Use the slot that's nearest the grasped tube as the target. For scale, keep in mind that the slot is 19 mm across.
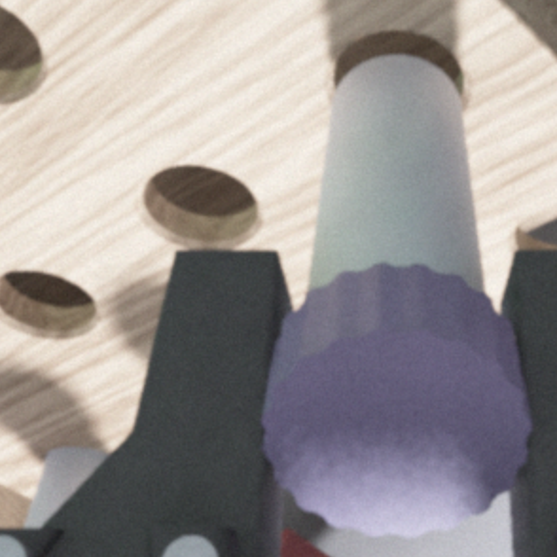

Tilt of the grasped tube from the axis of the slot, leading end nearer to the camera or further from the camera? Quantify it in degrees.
further, 18°

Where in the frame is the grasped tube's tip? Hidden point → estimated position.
x=396, y=112

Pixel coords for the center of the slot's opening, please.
x=398, y=86

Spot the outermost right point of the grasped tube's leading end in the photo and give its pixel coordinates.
x=455, y=116

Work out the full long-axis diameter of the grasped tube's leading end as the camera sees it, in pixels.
118 px

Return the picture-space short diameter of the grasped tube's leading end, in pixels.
105 px

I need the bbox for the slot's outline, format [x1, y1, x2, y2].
[332, 35, 464, 133]

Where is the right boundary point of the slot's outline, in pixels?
x=463, y=92

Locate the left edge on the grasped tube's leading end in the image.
x=337, y=108

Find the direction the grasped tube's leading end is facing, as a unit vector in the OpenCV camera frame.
[0.00, -0.40, 0.92]

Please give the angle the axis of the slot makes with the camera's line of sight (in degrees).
42°

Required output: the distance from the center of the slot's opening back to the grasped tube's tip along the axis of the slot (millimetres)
4.3 mm

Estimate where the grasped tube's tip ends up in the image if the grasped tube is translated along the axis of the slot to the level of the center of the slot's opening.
x=398, y=91

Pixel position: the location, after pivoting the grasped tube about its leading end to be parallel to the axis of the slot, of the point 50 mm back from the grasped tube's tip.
x=369, y=444
